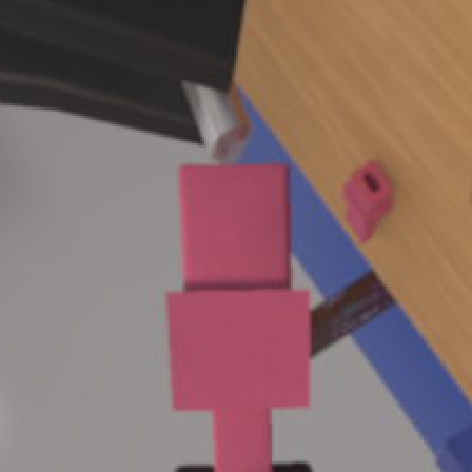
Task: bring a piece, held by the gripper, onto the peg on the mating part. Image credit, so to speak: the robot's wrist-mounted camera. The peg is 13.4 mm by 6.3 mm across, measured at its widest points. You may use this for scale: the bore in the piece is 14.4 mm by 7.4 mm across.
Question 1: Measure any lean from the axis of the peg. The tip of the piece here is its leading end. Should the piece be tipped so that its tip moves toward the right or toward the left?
Its tip should move toward the left.

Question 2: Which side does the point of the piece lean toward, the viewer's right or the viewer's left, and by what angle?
The viewer's right, 20°

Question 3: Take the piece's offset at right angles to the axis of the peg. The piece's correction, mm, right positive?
1.8 mm

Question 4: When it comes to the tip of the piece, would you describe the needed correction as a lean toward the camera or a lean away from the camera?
Toward

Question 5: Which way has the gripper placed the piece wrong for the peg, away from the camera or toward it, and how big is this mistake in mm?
Away from the camera, 3.3 mm.

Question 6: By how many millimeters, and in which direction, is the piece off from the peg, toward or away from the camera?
3.3 mm away from the camera

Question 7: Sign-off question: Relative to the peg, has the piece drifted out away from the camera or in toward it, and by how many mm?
Out away from the camera, 3.3 mm
